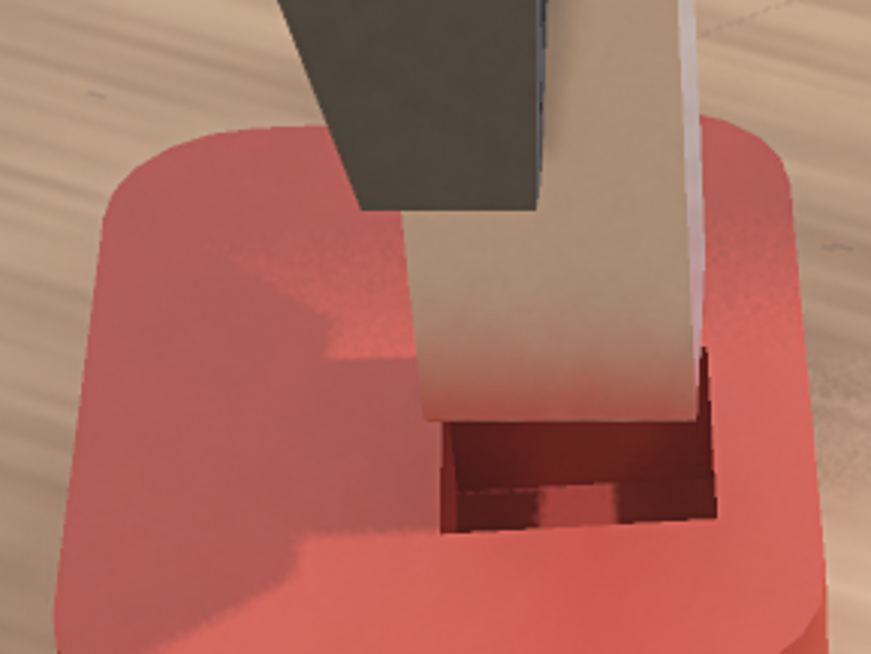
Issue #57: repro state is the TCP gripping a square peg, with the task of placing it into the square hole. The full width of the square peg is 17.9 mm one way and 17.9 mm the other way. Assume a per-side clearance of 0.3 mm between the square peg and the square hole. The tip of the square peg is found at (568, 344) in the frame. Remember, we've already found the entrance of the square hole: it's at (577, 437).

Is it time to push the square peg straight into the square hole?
Not yet. Twist the square peg 4° counterclockwise, as seen from its tail end. Then slide it straight in.
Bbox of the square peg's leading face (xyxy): [437, 270, 693, 422]
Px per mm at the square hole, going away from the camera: 9.3
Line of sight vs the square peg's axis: 51°
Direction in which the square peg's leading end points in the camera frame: [-0.02, 0.75, 0.66]
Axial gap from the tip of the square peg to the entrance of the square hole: 8.1 mm
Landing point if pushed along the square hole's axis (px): (576, 436)
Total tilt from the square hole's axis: 0°
